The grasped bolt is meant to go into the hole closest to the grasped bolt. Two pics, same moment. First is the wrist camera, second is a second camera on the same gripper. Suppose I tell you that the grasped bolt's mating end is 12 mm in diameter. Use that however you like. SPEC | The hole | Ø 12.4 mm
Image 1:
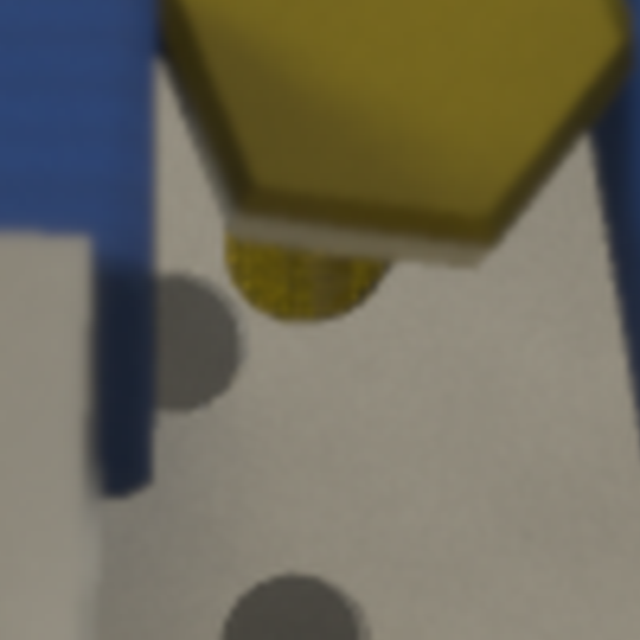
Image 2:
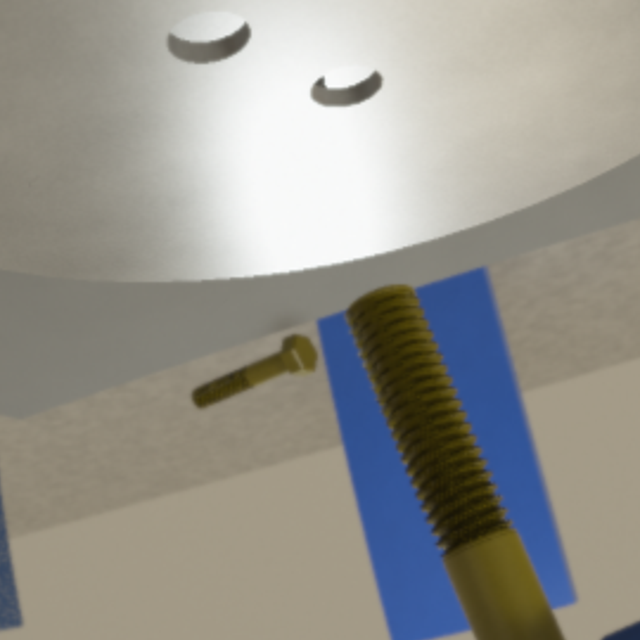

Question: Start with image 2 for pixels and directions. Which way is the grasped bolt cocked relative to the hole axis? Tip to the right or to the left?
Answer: Left

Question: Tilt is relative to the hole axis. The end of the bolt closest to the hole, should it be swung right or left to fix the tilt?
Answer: It should be swung right.

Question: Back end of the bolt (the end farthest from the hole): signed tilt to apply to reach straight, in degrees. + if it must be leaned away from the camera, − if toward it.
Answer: 3°

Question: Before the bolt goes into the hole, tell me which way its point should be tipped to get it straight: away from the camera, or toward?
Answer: Toward

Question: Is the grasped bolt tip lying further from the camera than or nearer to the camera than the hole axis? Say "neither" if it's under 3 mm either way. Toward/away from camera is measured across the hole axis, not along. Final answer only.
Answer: Further

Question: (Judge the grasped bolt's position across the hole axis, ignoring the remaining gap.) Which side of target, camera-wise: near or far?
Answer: Far.
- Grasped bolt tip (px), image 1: (306, 245)
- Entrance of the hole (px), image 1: (175, 341)
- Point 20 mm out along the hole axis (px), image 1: (217, 317)
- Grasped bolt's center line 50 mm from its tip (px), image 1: (355, 123)
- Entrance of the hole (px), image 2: (346, 87)
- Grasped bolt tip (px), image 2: (379, 302)
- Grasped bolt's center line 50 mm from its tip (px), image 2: (507, 609)
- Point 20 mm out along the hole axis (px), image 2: (369, 193)
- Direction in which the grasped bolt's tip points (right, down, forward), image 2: [-0.40, -0.88, 0.27]
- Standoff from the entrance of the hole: 36.2 mm
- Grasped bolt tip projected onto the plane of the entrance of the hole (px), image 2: (336, 104)
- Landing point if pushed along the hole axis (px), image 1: (217, 302)
